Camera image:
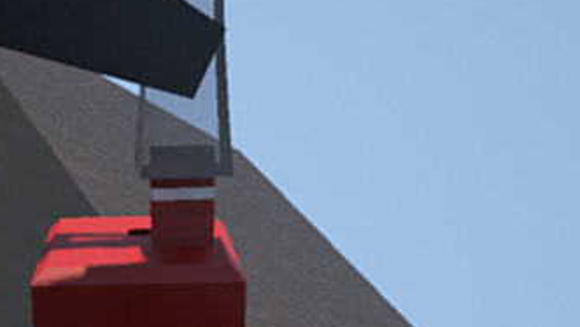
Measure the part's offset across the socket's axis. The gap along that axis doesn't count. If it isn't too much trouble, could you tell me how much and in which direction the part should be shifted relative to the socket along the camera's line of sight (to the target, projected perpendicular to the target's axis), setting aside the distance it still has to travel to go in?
8 mm away from the camera

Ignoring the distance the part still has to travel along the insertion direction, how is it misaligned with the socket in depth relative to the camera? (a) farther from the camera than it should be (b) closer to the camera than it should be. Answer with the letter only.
b

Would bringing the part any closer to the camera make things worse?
Yes

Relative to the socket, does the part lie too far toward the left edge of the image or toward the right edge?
It lies too far toward the right edge.
